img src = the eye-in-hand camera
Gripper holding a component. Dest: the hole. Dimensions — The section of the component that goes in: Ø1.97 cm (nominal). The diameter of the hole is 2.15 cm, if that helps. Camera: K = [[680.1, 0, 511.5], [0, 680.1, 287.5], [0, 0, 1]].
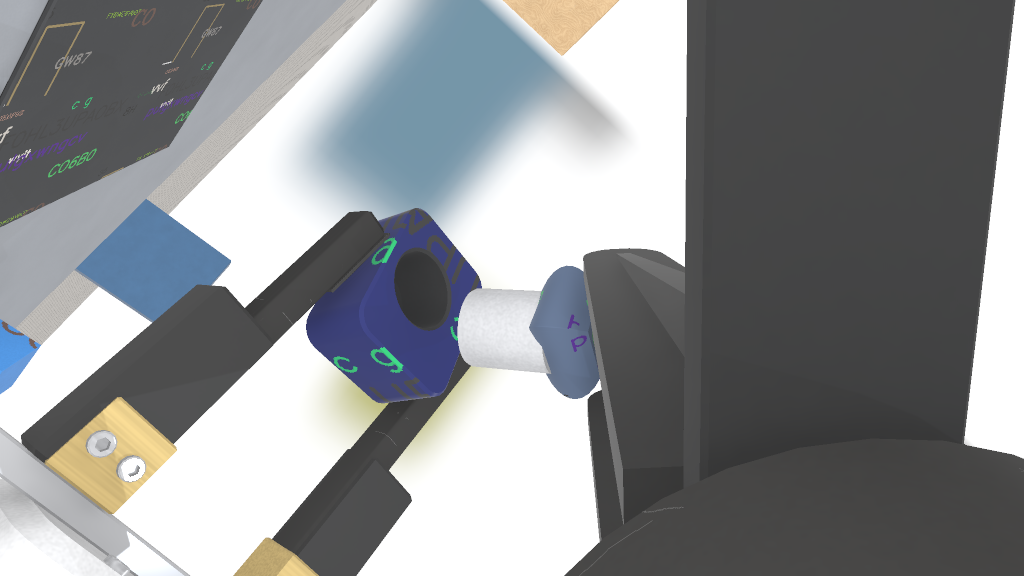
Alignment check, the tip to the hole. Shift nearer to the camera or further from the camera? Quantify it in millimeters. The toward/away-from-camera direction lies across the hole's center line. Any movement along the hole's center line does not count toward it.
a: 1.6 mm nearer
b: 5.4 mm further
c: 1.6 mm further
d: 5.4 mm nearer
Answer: b
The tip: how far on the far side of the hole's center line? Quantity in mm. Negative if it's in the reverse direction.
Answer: -5.4
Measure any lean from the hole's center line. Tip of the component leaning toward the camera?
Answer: Yes
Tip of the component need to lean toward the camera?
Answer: No
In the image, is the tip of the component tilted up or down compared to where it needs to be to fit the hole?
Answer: up
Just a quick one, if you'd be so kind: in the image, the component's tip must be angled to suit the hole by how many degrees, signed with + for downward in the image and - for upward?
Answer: +14°
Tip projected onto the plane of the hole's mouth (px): [421, 337]
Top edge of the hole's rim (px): [415, 250]
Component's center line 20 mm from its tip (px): [549, 332]
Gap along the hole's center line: 17.8 mm
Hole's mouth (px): [424, 288]
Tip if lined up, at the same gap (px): [475, 276]
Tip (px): [474, 327]
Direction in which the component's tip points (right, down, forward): [-0.93, -0.04, 0.37]
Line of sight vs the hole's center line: 50 deg
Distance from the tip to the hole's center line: 13.7 mm
